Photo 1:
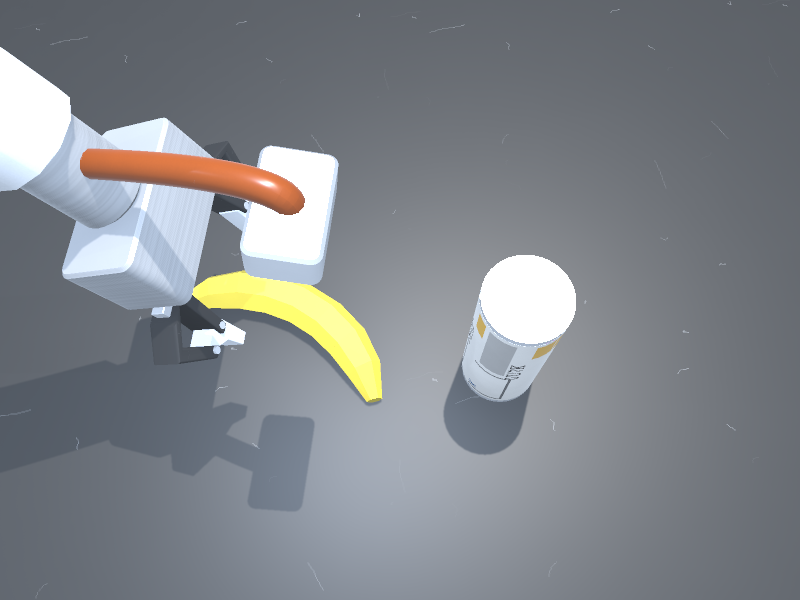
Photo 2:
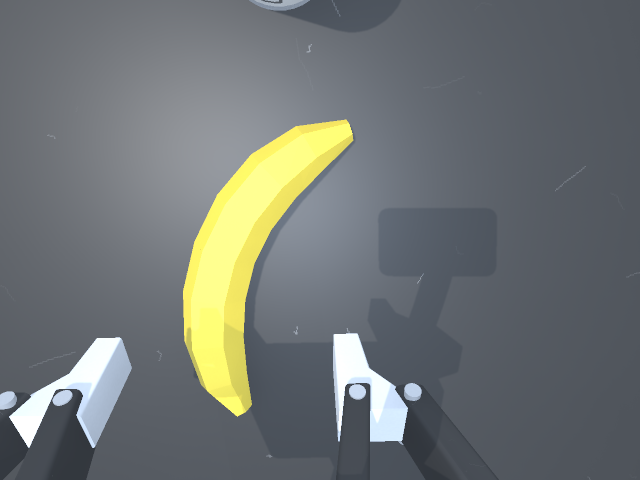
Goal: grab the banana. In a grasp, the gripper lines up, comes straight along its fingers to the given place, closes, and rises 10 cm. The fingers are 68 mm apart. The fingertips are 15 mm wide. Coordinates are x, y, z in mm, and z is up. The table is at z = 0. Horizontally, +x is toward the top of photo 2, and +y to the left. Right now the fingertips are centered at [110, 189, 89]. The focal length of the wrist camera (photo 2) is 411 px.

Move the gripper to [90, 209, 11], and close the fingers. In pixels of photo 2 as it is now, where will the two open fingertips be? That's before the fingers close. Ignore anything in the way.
[157, 332] and [287, 329]

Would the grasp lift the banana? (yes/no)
yes
